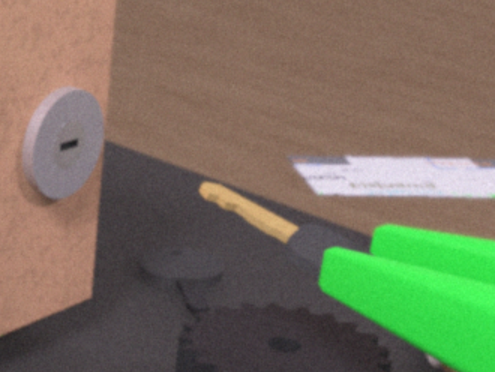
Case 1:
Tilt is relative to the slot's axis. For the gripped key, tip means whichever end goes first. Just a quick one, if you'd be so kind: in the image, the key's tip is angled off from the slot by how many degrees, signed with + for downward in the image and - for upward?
-10.9°
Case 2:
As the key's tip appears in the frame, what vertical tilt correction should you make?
Tip tilted down
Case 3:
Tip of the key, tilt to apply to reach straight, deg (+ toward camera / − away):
-18.0°
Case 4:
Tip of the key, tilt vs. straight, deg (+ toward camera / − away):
18.0°
